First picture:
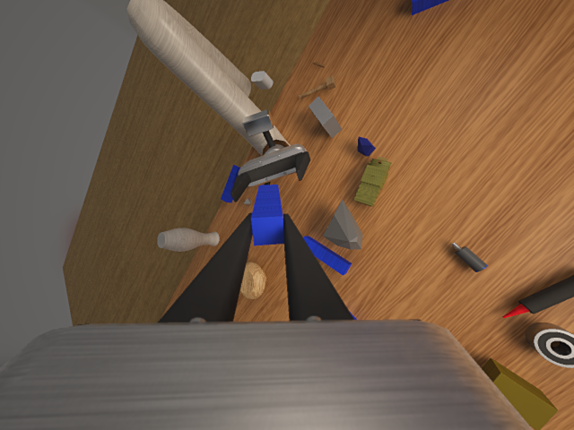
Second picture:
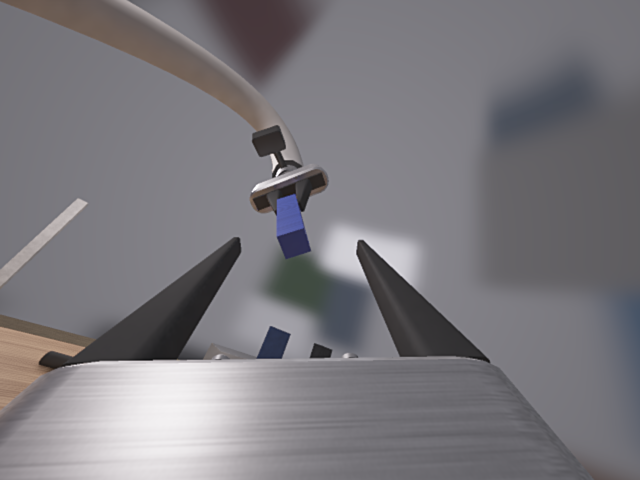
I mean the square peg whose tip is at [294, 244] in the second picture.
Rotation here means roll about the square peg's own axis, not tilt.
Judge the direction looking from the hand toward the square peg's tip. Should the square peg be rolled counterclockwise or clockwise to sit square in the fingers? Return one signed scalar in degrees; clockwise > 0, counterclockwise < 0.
+4
